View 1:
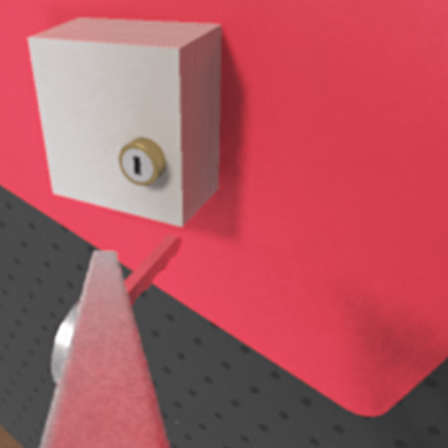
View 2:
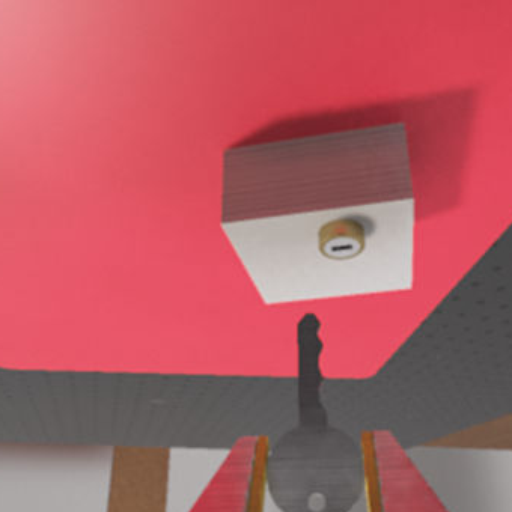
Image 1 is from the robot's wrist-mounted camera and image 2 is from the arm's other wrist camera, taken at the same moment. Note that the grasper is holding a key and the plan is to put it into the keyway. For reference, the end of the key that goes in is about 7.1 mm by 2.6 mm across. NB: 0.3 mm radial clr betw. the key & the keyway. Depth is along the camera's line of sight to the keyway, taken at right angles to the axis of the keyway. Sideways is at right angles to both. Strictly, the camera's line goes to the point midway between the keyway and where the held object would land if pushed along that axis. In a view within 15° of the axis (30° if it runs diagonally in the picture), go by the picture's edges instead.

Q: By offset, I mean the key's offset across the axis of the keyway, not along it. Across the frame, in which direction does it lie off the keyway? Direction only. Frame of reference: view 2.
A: left

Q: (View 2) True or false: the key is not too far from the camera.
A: True

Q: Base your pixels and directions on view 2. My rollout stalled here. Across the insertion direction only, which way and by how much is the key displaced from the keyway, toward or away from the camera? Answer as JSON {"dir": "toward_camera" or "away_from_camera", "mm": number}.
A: {"dir": "toward_camera", "mm": 39.0}
